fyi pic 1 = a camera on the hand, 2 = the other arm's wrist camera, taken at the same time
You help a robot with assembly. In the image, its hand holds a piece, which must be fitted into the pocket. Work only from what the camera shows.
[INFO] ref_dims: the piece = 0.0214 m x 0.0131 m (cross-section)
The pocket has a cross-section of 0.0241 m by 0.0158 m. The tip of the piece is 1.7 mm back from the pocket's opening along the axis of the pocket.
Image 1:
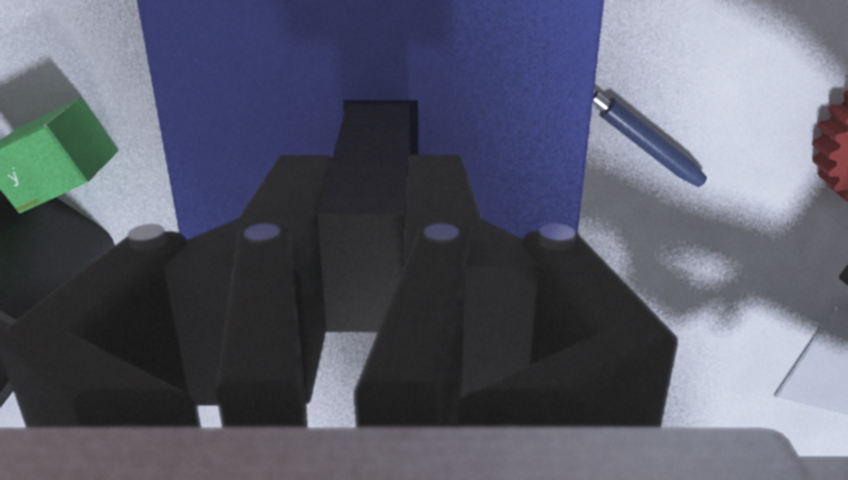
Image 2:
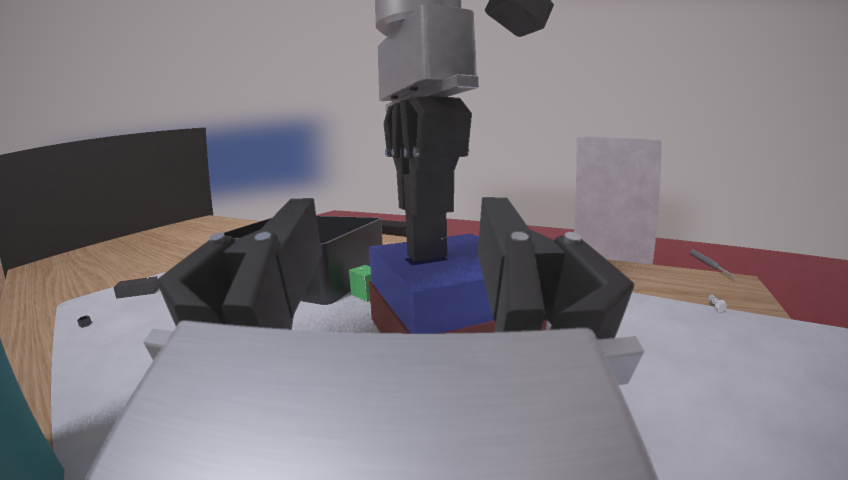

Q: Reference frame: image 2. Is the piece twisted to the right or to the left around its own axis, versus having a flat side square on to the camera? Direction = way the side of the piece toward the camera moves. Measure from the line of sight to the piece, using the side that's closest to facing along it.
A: right
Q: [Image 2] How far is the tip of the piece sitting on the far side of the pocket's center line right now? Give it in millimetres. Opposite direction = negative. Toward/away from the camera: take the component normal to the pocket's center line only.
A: 0.8
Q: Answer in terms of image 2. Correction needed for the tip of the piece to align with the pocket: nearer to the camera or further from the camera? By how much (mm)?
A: 0.8 mm nearer
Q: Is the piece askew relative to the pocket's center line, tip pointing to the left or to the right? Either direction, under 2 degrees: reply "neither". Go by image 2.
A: neither
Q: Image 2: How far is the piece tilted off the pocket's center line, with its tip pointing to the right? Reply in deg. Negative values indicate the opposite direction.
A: 0.1
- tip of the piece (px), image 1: (379, 152)
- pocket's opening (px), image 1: (382, 153)
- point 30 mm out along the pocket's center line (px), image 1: (374, 215)
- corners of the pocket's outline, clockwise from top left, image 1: (343, 100), (418, 100), (418, 203), (348, 203)
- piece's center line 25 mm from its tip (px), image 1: (373, 203)
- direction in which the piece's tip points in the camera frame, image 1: [-0.01, -0.48, 0.87]
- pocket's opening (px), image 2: (426, 259)
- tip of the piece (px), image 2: (427, 256)
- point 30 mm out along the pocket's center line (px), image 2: (424, 211)
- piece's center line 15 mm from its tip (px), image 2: (426, 232)
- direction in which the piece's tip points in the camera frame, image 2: [0.04, 0.97, 0.25]
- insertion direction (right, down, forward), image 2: [0.03, 0.97, 0.25]
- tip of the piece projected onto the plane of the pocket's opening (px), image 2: (427, 258)
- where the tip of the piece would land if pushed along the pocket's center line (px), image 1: (379, 149)
